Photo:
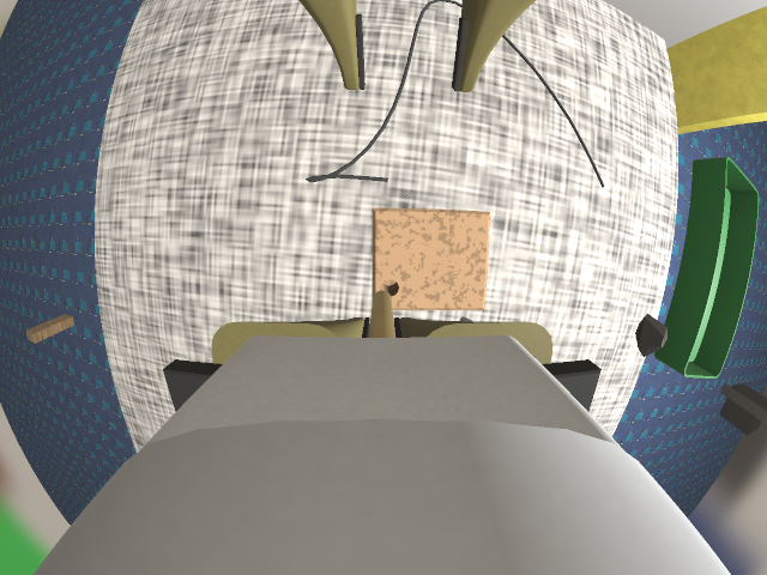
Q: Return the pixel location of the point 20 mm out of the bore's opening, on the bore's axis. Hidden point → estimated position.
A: (391, 296)

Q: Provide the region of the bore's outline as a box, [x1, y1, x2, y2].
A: [381, 279, 398, 296]

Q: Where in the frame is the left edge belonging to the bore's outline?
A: (381, 288)

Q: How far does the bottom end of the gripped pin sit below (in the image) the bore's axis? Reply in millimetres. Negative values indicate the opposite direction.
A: -1

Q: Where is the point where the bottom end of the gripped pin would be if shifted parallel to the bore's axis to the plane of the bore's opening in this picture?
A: (382, 286)

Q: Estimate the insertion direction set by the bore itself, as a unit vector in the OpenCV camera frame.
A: [0.00, -0.23, 0.97]

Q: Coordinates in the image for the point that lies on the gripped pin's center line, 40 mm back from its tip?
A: (382, 327)

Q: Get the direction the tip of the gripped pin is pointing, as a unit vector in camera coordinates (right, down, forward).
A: [0.00, -0.23, 0.97]

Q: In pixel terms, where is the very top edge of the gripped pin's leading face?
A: (382, 291)

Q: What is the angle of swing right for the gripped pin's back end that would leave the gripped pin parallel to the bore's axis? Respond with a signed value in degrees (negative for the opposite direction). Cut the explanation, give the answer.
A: 0

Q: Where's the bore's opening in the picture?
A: (390, 288)

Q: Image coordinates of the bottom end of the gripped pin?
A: (382, 299)

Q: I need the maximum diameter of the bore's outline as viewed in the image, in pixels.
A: 17 px

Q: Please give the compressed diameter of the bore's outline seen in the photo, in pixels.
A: 17 px
